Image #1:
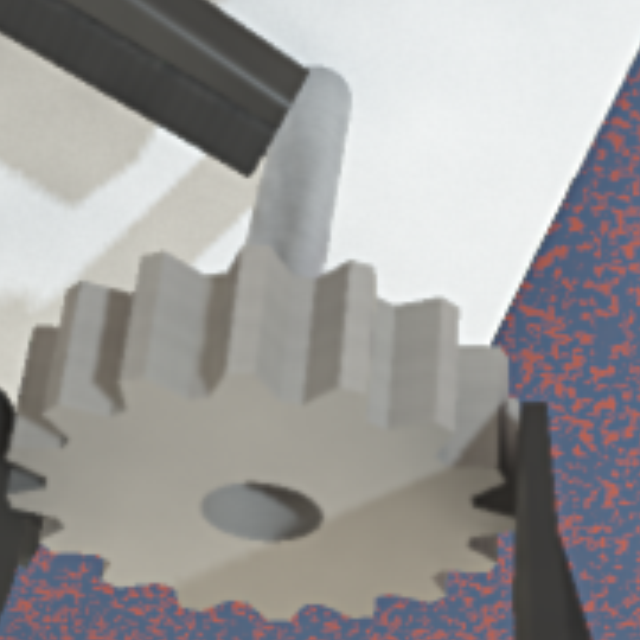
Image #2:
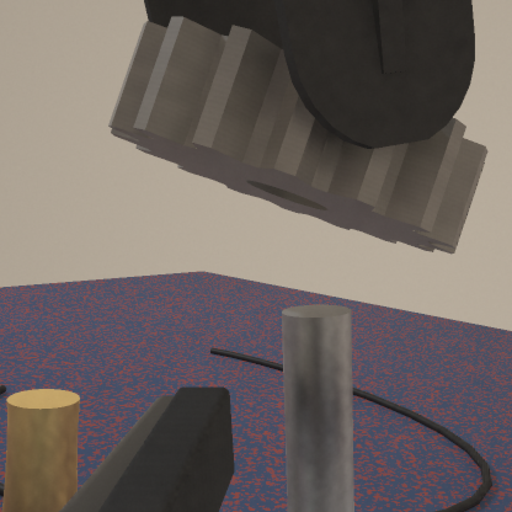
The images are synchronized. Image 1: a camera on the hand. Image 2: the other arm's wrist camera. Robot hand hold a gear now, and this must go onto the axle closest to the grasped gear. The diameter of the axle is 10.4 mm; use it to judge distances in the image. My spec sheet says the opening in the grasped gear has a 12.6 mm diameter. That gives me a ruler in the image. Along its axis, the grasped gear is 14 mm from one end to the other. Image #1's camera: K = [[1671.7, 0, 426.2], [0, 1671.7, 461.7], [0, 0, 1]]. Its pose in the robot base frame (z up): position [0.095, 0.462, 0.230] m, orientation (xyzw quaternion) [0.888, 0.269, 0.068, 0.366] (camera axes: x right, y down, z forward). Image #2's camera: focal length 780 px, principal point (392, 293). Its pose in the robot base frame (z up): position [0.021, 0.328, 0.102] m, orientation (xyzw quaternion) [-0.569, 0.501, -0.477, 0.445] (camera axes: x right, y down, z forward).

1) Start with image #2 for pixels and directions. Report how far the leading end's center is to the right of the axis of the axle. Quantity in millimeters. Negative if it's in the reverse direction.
-3.9
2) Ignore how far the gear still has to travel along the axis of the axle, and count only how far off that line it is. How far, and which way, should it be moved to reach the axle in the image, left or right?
3.9 mm right
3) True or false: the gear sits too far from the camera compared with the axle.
True
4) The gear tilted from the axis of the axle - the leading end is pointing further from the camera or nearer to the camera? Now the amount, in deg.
nearer, 8 degrees
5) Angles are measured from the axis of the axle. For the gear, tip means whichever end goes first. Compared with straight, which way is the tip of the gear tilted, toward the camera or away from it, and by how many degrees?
Toward the camera, 8°
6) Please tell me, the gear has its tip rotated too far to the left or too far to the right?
Too far to the left.
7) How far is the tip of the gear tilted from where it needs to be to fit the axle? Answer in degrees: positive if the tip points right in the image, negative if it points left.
-20°
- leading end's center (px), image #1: (274, 395)
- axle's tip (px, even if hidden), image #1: (269, 330)
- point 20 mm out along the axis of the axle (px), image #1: (248, 434)
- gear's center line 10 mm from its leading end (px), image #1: (265, 476)
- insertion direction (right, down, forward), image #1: [0.04, -0.61, 0.79]
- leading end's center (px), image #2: (287, 195)
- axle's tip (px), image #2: (316, 310)
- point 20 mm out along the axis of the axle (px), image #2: (313, 175)
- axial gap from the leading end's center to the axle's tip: 17.1 mm
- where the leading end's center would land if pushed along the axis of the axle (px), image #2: (290, 310)
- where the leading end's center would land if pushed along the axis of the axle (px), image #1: (290, 308)
